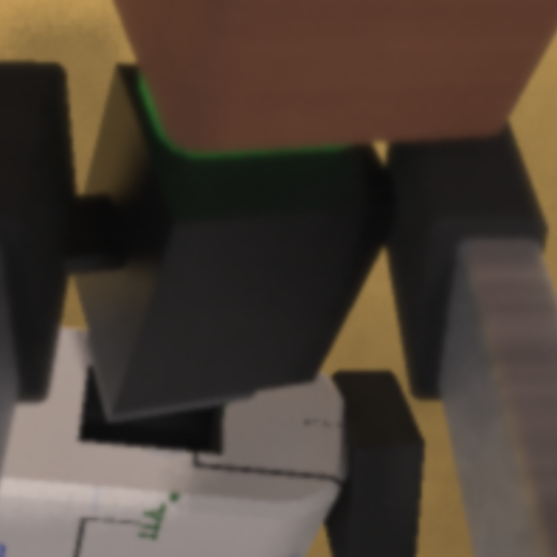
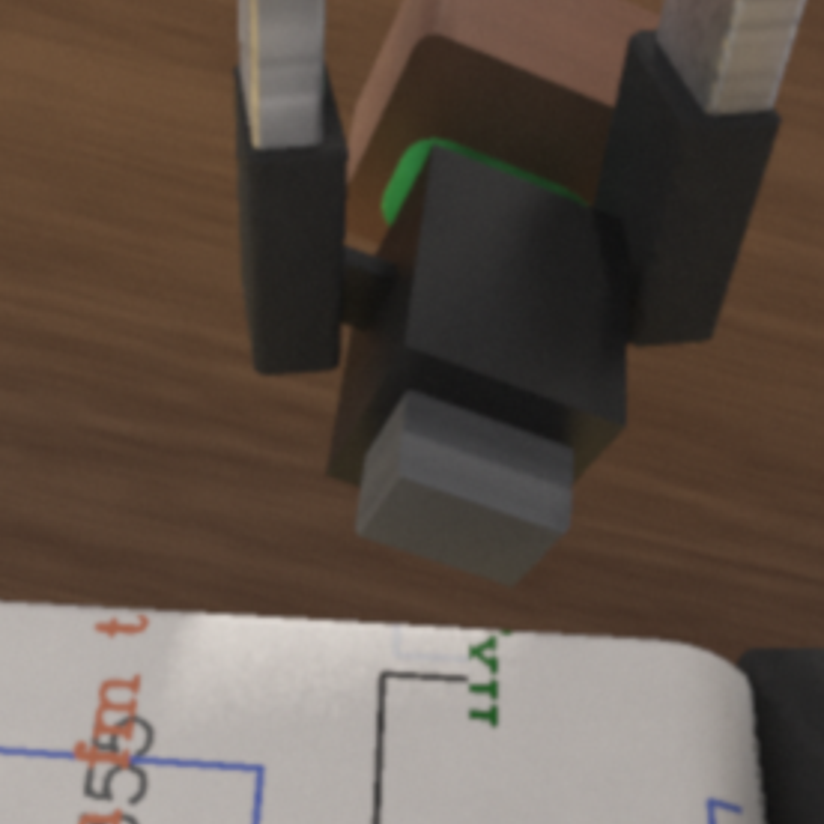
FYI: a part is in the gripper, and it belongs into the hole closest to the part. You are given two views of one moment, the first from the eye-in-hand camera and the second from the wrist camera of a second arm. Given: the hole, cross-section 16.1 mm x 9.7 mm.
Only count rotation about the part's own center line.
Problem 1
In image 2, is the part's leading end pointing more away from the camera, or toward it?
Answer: Toward
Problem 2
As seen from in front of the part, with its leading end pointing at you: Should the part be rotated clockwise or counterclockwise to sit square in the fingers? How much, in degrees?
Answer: Counterclockwise, 19°
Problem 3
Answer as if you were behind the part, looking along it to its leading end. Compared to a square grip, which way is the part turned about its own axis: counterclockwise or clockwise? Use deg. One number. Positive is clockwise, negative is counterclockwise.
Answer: -19
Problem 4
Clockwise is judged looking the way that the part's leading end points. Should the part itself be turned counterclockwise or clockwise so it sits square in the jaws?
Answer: Clockwise
